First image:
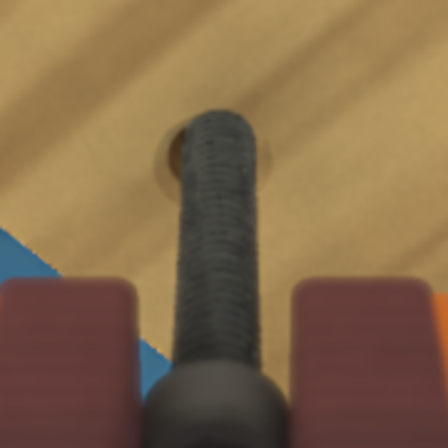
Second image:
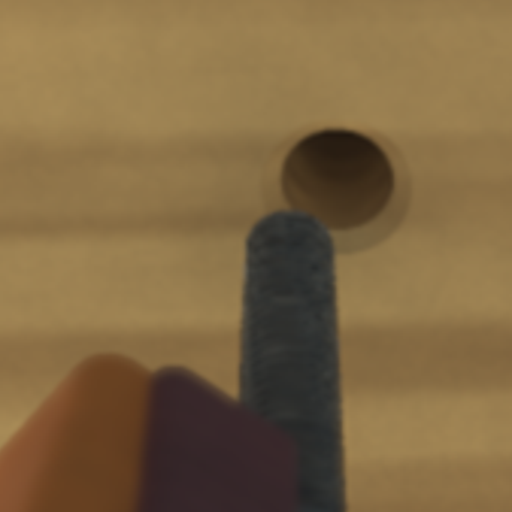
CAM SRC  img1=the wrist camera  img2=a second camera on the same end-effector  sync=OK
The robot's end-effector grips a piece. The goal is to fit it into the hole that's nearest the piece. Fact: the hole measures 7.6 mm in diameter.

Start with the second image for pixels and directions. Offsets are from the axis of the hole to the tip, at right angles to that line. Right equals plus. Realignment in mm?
3 mm
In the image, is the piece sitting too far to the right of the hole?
No
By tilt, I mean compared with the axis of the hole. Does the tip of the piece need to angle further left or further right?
Further right
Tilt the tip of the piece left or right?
Right
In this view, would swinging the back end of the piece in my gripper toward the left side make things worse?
No
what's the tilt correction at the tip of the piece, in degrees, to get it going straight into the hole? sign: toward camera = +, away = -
-2°
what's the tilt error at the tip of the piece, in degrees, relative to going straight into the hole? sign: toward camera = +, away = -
+2°
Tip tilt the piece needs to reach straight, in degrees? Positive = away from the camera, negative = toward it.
+2°
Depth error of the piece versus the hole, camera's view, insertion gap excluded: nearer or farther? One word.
farther
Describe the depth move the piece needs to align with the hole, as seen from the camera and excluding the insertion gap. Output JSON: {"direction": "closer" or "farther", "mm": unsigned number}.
{"direction": "closer", "mm": 3}
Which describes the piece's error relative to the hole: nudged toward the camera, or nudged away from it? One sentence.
It's nudged away from the camera.
